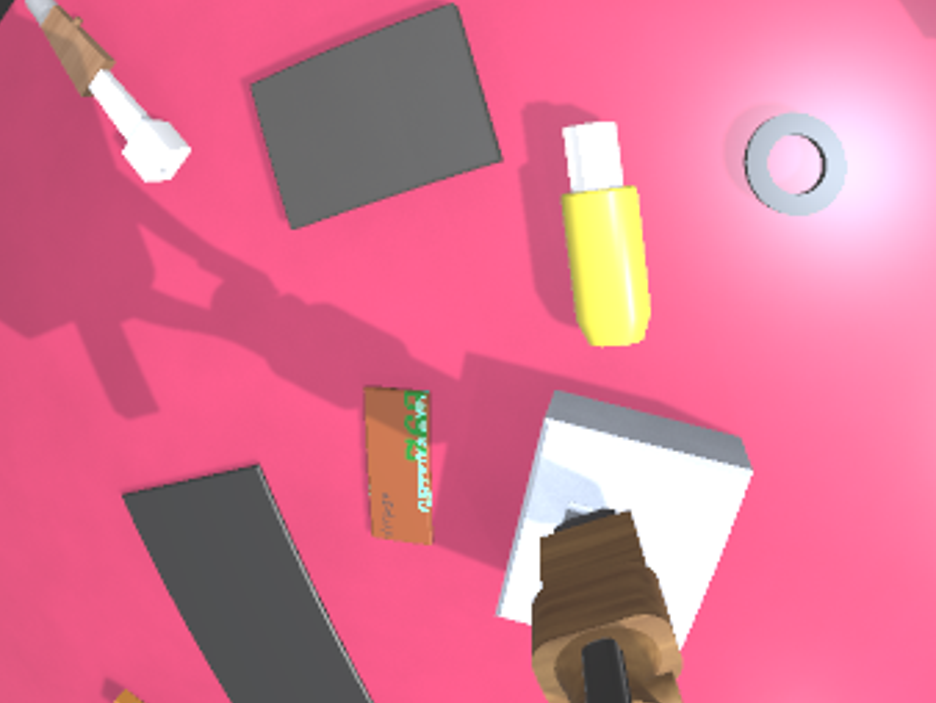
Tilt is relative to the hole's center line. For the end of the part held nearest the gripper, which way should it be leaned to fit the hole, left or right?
left

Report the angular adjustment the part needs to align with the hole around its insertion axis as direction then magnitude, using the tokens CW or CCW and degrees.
CW 31.9

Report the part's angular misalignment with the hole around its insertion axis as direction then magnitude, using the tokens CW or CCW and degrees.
CCW 31.9

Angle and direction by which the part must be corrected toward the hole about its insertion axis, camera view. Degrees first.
31.9° clockwise

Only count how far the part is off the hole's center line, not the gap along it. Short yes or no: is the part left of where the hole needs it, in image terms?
Yes

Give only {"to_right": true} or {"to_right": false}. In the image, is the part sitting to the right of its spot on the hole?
{"to_right": false}
